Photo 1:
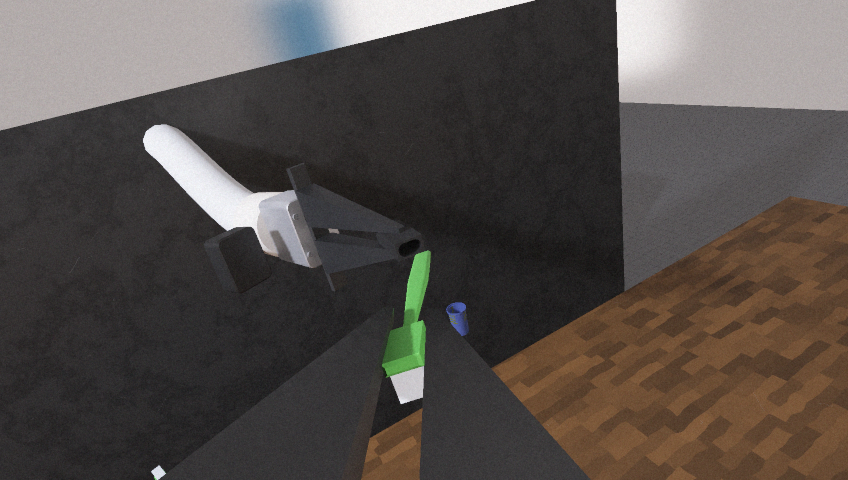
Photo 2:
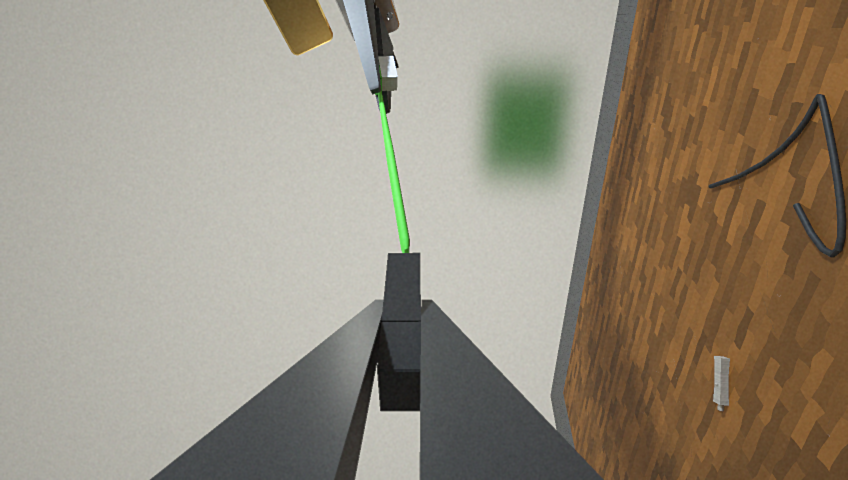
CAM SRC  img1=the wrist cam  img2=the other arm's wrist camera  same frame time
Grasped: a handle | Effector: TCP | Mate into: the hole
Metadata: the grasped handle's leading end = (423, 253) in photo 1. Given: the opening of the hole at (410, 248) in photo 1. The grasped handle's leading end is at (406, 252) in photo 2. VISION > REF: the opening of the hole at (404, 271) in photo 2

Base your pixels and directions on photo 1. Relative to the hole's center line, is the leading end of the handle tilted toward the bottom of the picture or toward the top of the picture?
Down
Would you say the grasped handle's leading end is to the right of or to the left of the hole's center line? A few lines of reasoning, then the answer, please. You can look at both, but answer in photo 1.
Leading end at (423, 253), hole at (410, 248)
Gap along the axis ≈ 16.3 mm
Pushed straight in, it lands at (414, 247)
Its miss has a component of 4.3 px to the right
Scale that way ≈ 1.59 px/mm
Offset = 4.3 / 1.59 = 2.7 mm
So: Right
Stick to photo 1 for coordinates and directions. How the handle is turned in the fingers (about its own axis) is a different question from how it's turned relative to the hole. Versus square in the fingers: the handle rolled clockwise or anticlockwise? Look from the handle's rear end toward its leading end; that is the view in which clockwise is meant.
Anticlockwise
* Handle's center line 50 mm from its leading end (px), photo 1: (418, 276)
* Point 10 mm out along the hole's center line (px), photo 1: (415, 252)
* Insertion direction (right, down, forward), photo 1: [-0.32, -0.22, 0.92]
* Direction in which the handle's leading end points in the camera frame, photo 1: [0.04, -0.19, 0.98]
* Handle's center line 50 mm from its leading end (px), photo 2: (392, 168)
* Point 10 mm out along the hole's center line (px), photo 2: (405, 256)
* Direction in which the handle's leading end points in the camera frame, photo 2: [0.16, 0.79, -0.59]
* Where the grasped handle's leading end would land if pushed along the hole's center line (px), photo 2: (405, 277)
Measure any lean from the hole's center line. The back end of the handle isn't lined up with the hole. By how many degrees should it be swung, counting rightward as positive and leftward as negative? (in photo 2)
+10°
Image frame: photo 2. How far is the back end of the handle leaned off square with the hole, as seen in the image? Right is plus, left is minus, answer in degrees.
-10°
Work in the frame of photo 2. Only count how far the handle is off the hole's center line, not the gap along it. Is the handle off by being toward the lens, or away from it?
Away from the lens, 2.7 mm.
